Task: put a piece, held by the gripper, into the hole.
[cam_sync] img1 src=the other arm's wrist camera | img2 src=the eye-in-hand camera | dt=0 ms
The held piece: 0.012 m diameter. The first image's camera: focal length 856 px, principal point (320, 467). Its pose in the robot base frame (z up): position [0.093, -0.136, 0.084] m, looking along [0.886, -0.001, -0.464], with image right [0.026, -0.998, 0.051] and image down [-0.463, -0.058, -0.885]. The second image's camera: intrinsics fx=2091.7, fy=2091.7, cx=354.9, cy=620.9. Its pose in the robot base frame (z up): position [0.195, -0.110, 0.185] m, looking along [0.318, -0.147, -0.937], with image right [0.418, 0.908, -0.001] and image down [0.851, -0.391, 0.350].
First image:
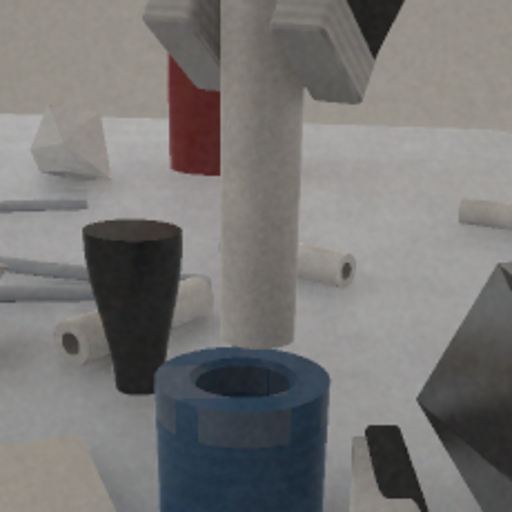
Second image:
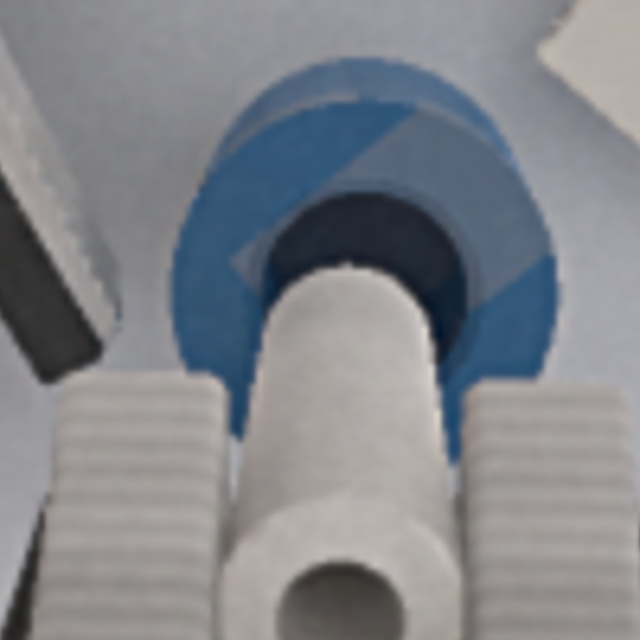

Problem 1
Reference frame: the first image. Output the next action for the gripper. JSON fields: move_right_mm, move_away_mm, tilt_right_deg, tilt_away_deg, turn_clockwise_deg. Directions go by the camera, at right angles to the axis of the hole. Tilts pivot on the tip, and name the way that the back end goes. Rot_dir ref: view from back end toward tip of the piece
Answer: {"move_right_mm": -2.3, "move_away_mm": -1.4, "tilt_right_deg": 0, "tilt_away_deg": 0, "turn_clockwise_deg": 0}
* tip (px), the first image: (257, 336)
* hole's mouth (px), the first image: (243, 376)
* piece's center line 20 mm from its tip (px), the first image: (260, 211)
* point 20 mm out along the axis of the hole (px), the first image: (244, 255)
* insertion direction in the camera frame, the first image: [-0.05, 0.88, 0.46]
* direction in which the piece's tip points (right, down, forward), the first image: [-0.05, 0.88, 0.46]
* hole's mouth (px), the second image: (364, 299)
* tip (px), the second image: (346, 350)
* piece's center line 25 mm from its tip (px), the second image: (344, 445)
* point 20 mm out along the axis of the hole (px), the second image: (365, 362)
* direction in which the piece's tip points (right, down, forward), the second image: [0.00, -0.35, 0.94]
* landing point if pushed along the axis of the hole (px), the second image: (347, 330)
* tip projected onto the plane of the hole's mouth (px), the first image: (257, 373)
